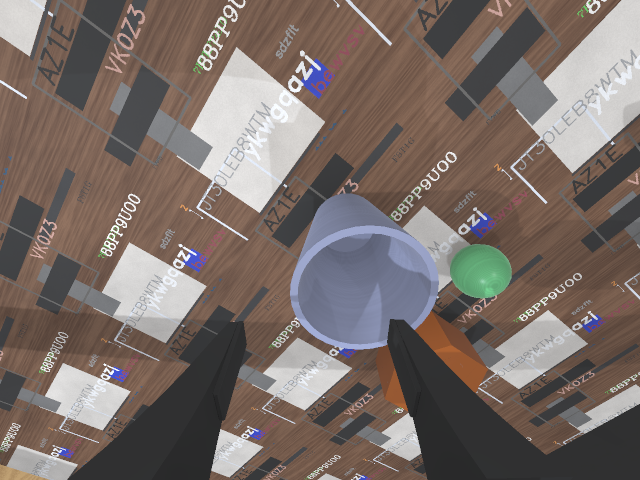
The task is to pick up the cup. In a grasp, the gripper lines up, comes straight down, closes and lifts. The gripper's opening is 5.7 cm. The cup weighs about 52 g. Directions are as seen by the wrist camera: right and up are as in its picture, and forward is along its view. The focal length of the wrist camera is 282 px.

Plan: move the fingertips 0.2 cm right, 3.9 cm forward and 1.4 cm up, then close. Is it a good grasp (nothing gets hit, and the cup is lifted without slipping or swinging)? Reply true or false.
true

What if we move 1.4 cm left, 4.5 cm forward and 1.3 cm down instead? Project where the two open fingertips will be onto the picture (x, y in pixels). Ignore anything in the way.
[240, 329] and [342, 328]

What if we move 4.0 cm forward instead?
[265, 308] and [370, 306]
